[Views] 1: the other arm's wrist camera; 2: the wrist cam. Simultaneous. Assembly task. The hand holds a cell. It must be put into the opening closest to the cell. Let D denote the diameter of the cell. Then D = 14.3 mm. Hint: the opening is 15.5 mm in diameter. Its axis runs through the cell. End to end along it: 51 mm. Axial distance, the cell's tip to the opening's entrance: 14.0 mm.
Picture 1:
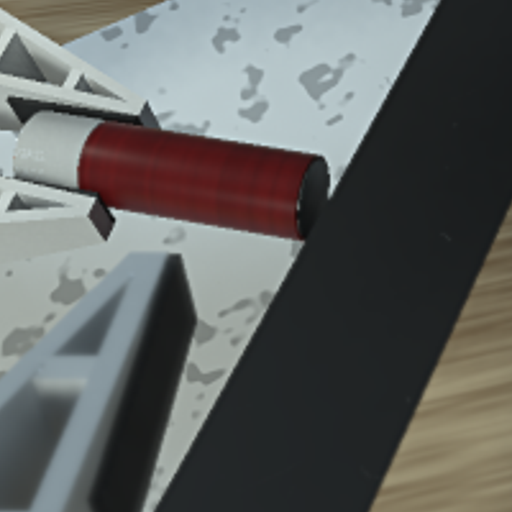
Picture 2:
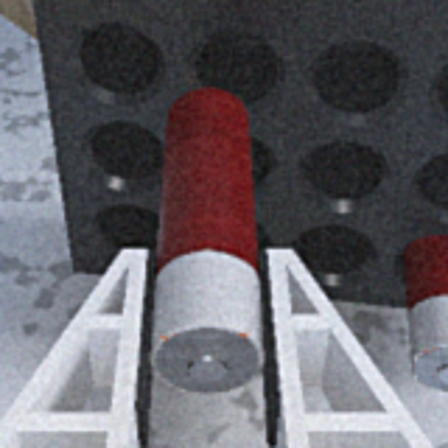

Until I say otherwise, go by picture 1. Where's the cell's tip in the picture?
(314, 198)
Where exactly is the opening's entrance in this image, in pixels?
(383, 237)
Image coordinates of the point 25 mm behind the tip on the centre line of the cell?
(172, 175)
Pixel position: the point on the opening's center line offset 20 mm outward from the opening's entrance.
(272, 202)
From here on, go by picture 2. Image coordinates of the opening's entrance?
(235, 75)
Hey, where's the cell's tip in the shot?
(207, 120)
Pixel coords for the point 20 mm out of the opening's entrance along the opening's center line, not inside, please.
(221, 140)
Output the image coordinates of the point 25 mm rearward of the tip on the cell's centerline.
(207, 221)
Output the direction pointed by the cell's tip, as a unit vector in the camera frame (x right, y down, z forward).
[0.00, -0.61, 0.79]
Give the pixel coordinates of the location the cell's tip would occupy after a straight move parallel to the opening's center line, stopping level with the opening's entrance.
(218, 76)
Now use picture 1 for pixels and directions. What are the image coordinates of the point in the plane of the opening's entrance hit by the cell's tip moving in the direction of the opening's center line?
(392, 222)
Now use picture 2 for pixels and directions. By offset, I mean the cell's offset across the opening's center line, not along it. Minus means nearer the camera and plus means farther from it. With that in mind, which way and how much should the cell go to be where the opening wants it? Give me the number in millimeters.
-1.1 mm
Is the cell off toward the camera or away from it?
away
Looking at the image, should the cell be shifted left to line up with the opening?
No
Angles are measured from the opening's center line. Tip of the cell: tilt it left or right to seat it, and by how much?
Right by 8.1°
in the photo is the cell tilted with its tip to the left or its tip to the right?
left
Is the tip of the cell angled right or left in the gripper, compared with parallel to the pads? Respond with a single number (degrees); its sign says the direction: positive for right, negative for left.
0.0
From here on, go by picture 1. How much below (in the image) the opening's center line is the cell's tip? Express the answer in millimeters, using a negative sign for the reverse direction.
-2.7
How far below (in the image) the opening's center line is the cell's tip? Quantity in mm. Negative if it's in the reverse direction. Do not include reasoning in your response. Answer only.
-2.7
